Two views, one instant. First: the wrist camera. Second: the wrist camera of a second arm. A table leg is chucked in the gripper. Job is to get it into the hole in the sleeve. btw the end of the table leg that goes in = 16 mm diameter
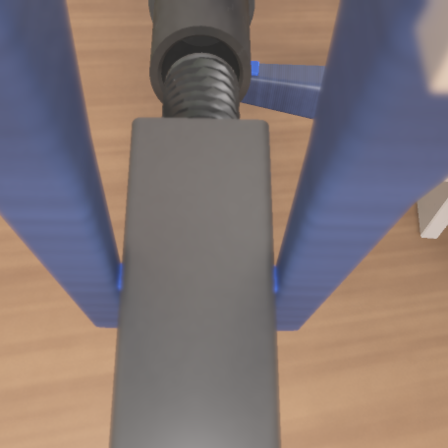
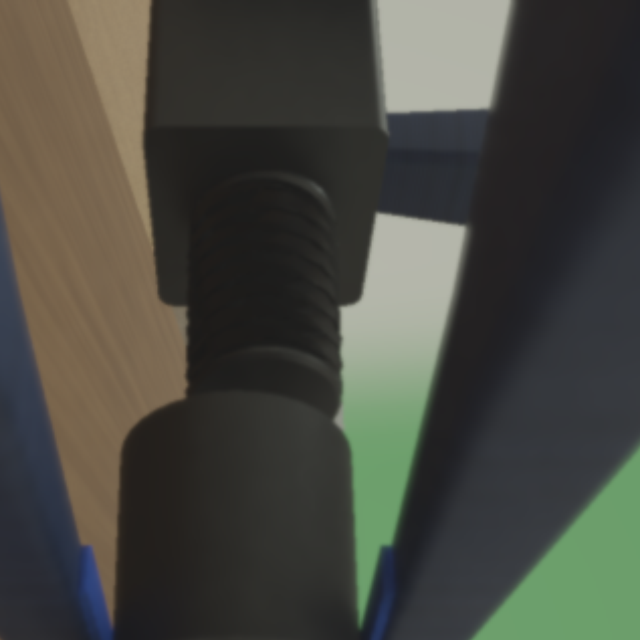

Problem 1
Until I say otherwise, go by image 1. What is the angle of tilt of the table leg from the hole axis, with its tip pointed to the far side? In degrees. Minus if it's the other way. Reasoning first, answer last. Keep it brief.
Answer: If it were straight, the table leg would be seen about 38° from end-on
It's seen about 38° from end-on
Its tail end leans 38 - 38 = 0°
=> 0

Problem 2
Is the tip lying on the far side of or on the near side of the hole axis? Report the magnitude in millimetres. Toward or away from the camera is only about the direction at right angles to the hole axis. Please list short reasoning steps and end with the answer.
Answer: Image 1: tip at [201, 86], hole at [200, 77]
Image 2: tip at [264, 406], hole at [236, 464]
Let g be the gap along the axis, d the offset away from image 1's camera, and s the offset to the right in image 1
s ≈ 0.2 mm
In image 1 it looks 1.7 mm out along the axis: 0.61 g + 0.79 d = 1.7
In image 2 it looks 5.5 mm out along the axis: 0.84 g + 0.54 s = 5.5
Solving: g = 6.4 mm, d = -2.8 mm
=> 2.8 mm to the near side
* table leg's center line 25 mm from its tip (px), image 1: [199, 180]
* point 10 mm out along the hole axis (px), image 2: [236, 377]
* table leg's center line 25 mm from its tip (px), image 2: [262, 206]
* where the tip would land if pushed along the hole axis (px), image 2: [265, 462]
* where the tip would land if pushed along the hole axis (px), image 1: [201, 65]
